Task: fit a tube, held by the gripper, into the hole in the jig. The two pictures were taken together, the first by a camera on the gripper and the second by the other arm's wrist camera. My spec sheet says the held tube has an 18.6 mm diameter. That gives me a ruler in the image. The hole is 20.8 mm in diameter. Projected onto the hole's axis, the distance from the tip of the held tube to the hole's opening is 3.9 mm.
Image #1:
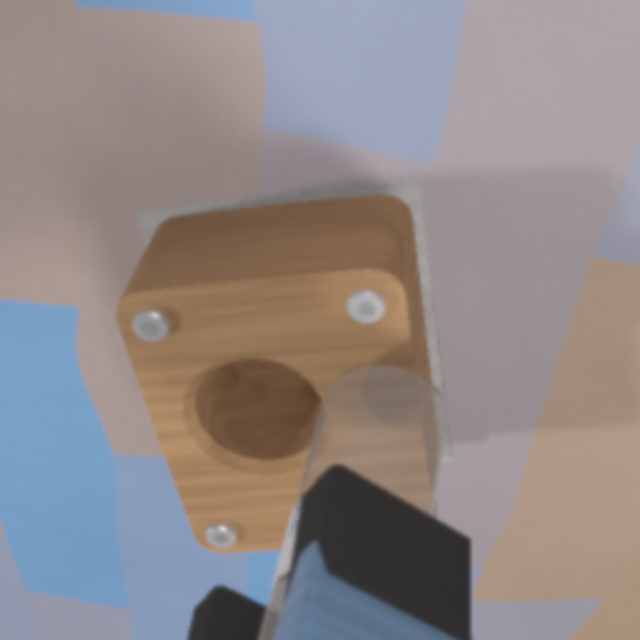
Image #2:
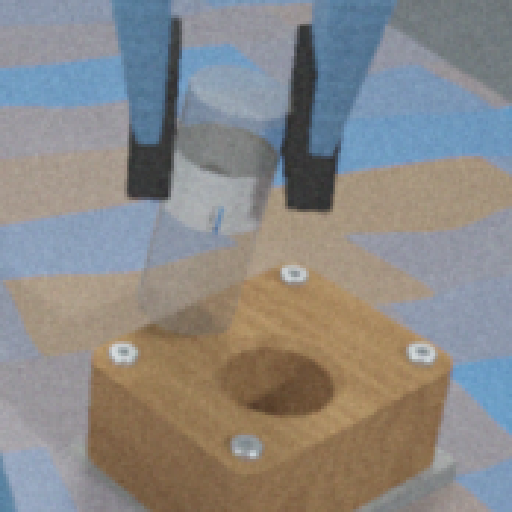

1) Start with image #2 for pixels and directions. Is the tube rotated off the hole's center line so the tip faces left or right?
left
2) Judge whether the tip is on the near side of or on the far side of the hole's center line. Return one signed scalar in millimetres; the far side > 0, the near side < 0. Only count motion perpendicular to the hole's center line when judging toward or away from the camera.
11.5
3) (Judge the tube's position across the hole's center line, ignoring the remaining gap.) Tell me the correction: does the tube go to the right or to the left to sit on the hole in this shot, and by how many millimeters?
To the right, 18.3 millimeters
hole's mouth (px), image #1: [257, 418]
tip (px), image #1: [387, 406]
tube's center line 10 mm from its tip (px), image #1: [376, 455]
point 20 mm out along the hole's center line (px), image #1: [235, 508]
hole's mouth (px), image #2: [277, 374]
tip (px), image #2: [184, 309]
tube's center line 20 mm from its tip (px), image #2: [207, 223]
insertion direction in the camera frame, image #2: [0.01, 0.86, 0.52]
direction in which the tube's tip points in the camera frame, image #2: [-0.12, 0.83, 0.54]
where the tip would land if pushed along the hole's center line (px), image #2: [182, 326]
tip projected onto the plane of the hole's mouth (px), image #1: [388, 390]
